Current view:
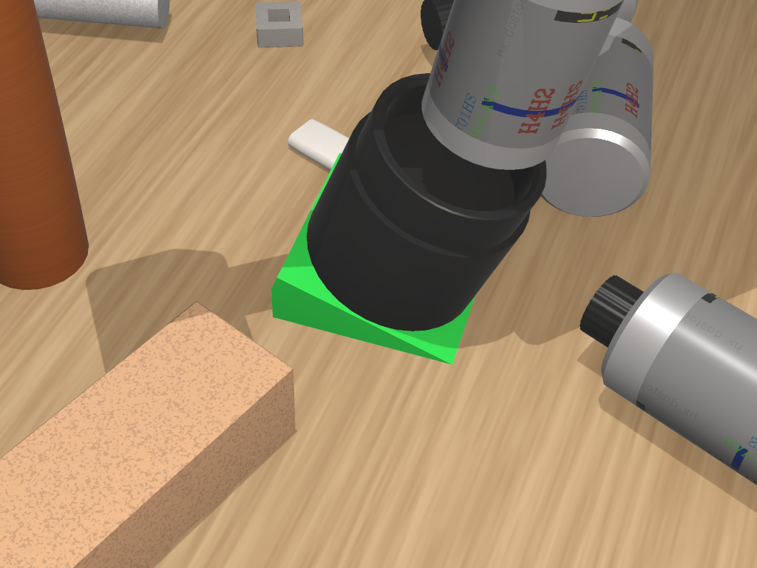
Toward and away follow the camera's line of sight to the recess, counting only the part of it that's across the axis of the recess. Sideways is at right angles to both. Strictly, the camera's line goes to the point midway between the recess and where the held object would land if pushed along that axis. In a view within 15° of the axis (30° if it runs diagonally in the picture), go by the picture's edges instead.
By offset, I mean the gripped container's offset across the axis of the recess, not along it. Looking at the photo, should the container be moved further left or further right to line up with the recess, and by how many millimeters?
Further left, 3 mm
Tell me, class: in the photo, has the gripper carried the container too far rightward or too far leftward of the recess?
It has carried it too far rightward.
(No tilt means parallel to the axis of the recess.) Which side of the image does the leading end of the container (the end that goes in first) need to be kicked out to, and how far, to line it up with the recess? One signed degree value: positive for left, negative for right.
9°
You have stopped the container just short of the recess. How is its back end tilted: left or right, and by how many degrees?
Left, 9°
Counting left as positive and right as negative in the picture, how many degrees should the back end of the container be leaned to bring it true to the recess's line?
-9°
